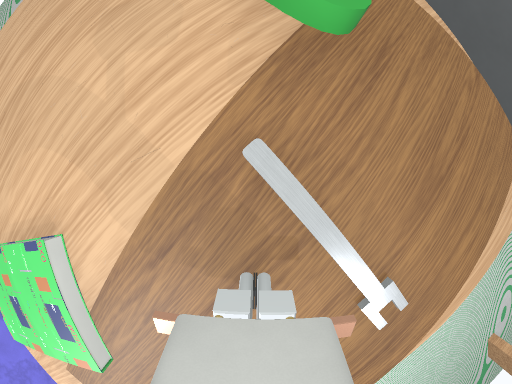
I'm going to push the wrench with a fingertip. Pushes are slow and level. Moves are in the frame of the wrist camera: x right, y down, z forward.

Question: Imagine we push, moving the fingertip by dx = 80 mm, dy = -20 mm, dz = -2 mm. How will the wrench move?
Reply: It slides along with almost no turn.

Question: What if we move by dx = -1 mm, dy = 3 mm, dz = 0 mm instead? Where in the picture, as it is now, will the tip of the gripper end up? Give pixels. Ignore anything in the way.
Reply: (254, 285)

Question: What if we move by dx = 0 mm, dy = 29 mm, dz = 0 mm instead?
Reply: (255, 318)

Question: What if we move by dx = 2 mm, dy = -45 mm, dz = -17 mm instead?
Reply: (258, 219)
